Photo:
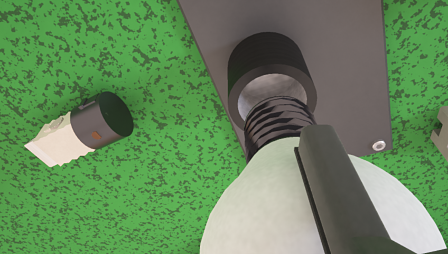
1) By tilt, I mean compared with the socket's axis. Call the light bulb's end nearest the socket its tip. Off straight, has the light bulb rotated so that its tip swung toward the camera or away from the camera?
Away from the camera
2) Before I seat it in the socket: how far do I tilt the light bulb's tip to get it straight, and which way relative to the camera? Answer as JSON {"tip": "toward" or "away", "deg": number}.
{"tip": "toward", "deg": 5}
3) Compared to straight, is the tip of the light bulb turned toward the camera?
No
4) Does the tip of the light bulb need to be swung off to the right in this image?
Yes.
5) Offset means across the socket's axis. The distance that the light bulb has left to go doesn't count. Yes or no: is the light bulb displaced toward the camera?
Yes
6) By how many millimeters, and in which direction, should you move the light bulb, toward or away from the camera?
2.2 mm away from the camera
